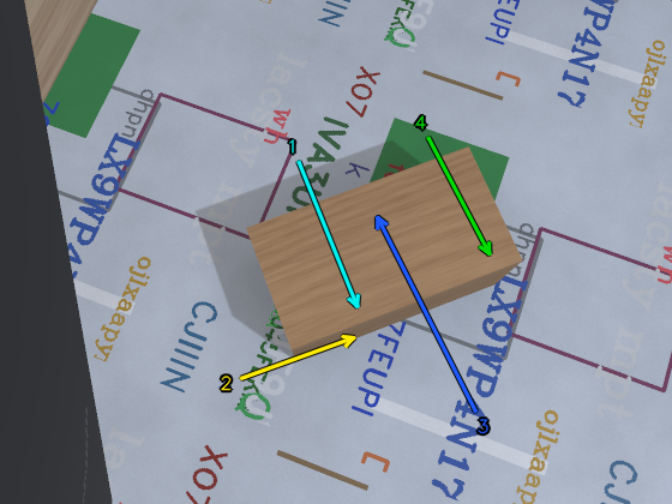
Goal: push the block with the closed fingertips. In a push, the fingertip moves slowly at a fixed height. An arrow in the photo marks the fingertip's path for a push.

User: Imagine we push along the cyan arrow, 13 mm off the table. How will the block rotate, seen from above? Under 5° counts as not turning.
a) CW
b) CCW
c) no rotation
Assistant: b
